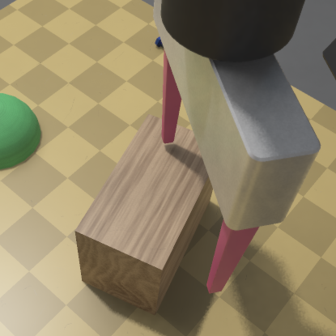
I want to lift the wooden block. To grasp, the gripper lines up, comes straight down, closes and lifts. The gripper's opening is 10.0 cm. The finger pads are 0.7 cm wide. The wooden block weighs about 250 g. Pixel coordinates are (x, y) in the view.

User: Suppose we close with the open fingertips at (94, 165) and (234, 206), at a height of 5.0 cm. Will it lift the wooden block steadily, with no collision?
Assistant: Yes.
